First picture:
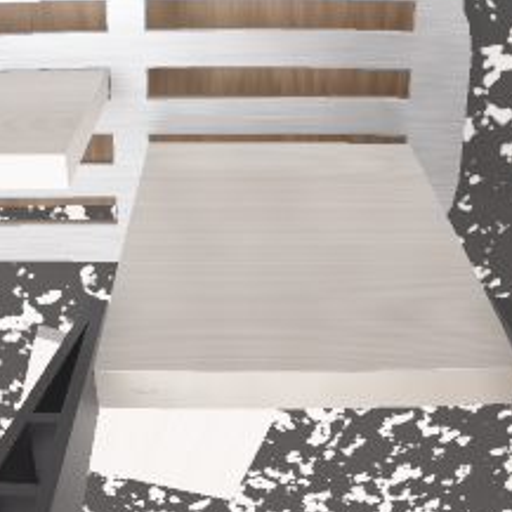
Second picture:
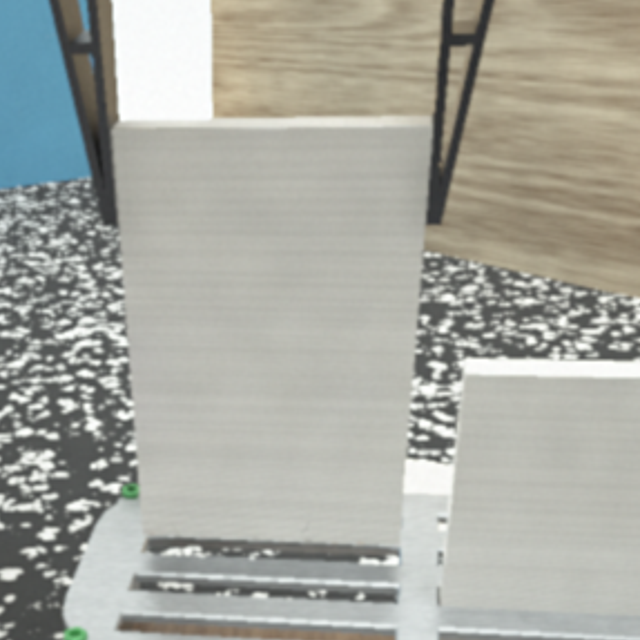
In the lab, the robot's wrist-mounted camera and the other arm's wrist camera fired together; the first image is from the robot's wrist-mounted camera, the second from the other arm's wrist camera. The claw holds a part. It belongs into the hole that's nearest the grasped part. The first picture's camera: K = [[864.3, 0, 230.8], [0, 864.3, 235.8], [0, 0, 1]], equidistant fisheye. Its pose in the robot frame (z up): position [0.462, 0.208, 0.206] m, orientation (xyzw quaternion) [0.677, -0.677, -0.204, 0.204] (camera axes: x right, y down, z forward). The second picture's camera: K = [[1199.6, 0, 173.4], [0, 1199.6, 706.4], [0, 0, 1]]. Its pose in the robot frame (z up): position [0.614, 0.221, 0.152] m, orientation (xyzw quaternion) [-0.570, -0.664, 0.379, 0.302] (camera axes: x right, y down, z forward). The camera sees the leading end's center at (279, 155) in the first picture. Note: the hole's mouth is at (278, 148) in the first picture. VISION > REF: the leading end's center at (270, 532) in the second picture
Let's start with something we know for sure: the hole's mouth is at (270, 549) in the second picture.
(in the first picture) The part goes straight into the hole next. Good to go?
Yes. It's lined up and straight, so slide it straight in.
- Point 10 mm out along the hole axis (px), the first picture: (281, 166)
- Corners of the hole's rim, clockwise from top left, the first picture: (149, 135), (406, 136), (404, 163), (150, 162)
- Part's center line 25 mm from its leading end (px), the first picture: (286, 205)
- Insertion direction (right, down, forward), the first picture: [0.00, -0.45, 0.89]
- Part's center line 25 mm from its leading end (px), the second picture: (270, 425)
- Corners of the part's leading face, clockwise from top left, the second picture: (147, 520), (400, 531), (399, 545), (142, 534)
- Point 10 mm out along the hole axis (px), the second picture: (270, 509)
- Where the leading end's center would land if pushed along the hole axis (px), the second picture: (270, 549)
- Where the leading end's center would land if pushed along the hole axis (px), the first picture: (278, 148)
